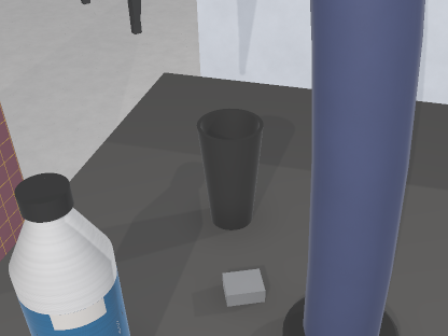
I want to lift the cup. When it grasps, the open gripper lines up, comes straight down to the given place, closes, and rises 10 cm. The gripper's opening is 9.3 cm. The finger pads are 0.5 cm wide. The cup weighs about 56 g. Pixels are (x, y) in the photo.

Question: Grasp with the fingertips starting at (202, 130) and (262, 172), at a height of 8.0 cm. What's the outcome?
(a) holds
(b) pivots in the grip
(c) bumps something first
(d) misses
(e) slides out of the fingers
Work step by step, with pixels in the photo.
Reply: Way in: clear.
The fingers overlap it by 2.7 cm from their tips.
Width at the pads: 5.9 cm
Once gripped, the pads press on it head-on.
Weight: about 56 g
Center of mass: (231, 174), 0.1 cm horizontally from the middle of where it's gripped
The pads can hold that.
Answer: a
